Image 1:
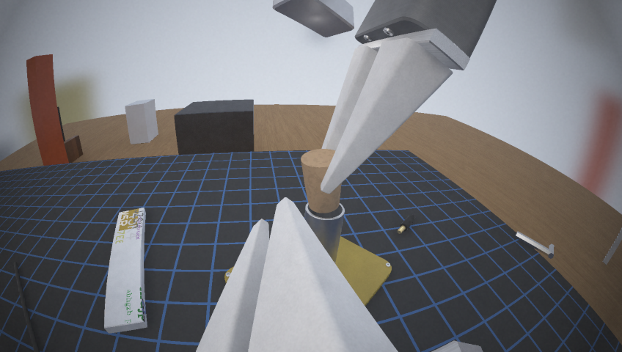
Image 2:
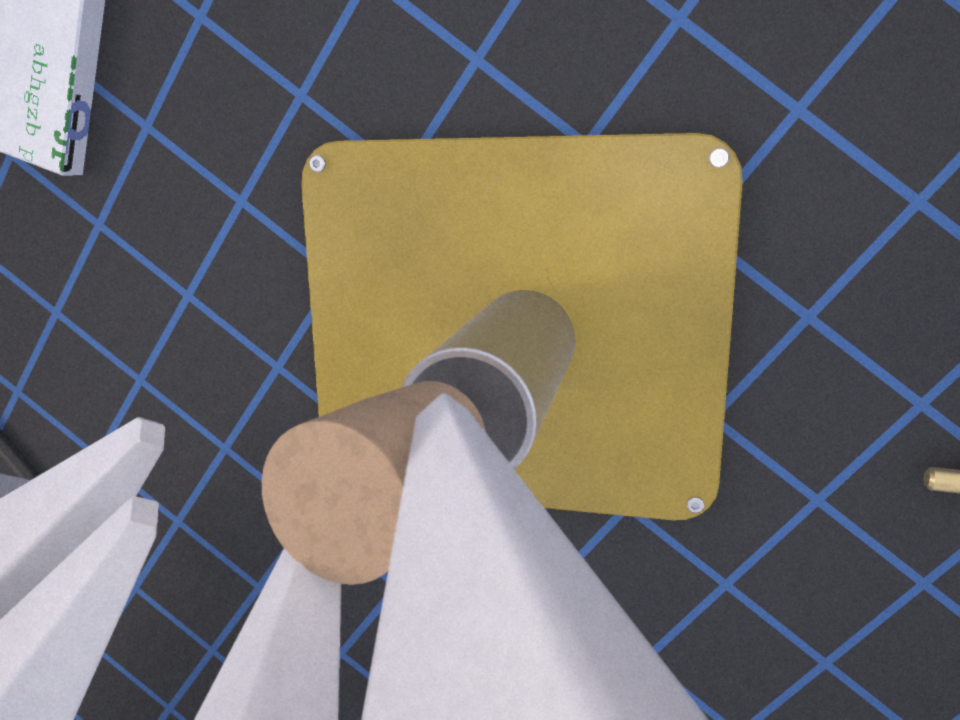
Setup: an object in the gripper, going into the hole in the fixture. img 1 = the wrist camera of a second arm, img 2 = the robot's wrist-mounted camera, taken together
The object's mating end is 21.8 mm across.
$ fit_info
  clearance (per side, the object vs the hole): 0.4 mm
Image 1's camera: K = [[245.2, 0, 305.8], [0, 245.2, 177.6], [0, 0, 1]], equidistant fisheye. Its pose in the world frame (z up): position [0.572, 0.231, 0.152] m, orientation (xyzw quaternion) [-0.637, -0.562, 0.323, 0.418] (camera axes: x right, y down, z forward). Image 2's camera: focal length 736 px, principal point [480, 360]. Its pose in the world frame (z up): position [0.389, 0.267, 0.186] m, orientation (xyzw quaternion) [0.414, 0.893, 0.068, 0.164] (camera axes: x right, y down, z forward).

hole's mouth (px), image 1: [325, 207]
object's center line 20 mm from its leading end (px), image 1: [322, 175]
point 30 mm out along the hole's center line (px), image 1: [329, 165]
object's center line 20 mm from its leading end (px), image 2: [376, 474]
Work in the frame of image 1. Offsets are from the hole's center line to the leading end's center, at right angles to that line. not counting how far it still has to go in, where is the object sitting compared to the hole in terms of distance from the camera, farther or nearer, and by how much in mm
nearer, 3.9 mm
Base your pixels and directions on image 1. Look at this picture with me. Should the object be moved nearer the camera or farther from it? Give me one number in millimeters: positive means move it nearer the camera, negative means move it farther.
-3.9 mm
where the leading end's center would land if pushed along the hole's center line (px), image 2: [444, 423]
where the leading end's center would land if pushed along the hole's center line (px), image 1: [323, 211]
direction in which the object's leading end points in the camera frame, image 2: [0.38, -0.20, 0.90]
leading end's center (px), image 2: [435, 434]
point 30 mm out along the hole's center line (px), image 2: [410, 488]
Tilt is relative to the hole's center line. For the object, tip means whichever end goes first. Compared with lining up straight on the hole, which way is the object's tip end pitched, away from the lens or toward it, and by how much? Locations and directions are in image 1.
Away from the lens, 6°
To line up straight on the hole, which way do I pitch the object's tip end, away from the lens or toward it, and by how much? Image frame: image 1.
Toward the lens, 6°
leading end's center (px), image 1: [323, 203]
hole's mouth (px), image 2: [464, 418]
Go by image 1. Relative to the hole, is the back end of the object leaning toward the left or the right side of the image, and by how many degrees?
Toward the left side, 7 degrees
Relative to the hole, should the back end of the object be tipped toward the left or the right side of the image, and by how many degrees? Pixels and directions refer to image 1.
Toward the right side, 7 degrees
